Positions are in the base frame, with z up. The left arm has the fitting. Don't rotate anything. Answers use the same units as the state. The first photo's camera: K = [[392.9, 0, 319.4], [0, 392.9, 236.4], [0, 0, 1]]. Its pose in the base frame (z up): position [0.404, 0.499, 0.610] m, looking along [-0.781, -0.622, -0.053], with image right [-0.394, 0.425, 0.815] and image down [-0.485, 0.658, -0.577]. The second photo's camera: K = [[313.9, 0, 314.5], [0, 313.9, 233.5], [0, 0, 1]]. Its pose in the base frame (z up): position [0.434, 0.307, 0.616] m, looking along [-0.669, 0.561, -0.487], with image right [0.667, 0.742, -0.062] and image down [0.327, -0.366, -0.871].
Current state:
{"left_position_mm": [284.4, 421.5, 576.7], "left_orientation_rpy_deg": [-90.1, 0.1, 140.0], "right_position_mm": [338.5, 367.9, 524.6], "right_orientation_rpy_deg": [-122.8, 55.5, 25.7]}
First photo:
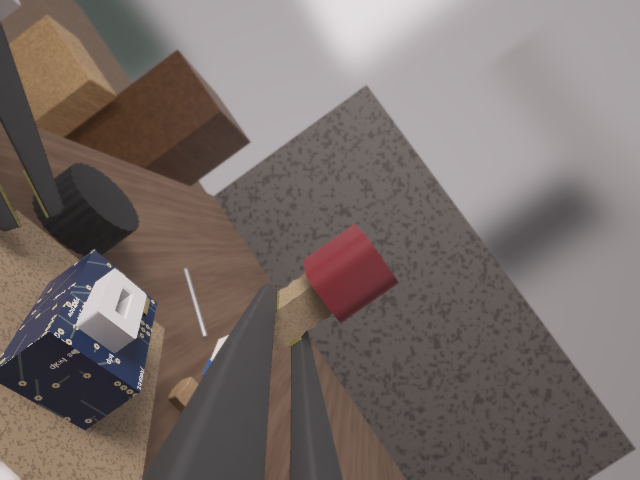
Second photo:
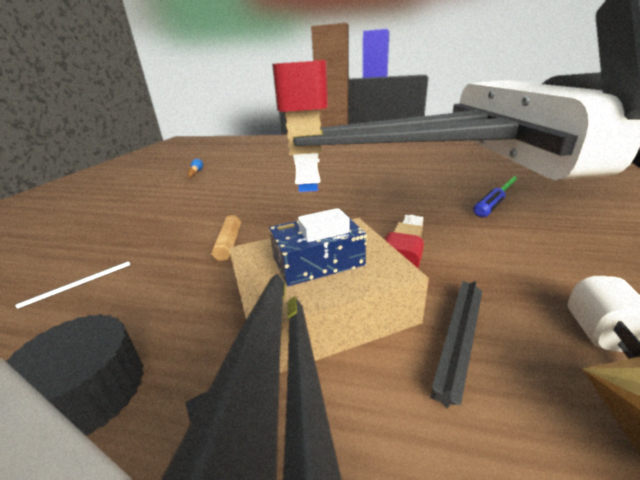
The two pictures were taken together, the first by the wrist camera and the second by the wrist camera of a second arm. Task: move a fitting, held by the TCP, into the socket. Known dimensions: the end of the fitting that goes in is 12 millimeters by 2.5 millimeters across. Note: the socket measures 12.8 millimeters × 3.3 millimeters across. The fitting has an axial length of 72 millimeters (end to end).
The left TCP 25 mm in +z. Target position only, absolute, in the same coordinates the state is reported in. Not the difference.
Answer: [284.4, 421.5, 601.7]
